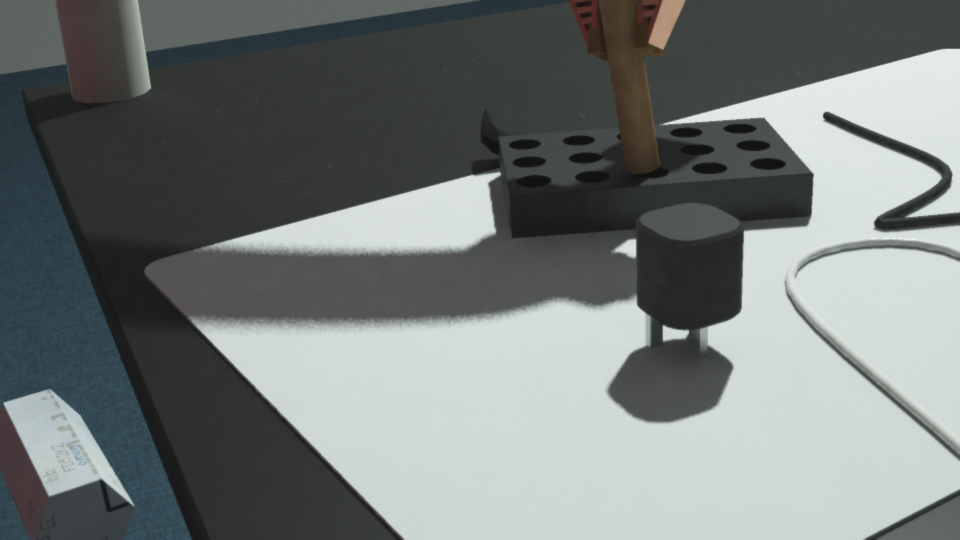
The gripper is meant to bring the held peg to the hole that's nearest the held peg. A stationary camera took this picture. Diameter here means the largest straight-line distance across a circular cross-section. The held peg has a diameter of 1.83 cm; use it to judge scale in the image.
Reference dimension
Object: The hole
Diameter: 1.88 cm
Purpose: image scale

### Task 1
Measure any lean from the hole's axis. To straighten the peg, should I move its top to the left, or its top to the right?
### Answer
Top to the right
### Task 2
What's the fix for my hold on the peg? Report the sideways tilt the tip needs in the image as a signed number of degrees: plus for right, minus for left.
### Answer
-8°
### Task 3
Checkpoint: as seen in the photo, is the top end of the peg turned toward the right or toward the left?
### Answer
left
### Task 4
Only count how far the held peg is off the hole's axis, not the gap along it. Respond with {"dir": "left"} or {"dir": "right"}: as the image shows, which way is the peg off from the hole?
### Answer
{"dir": "left"}
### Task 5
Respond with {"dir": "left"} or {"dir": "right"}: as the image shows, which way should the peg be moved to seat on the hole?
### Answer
{"dir": "right"}
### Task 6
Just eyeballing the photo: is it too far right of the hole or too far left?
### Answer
It's too far left.
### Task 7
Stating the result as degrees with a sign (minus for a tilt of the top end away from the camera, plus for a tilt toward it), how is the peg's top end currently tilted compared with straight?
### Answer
+3°
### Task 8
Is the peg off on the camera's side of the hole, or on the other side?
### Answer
the other side
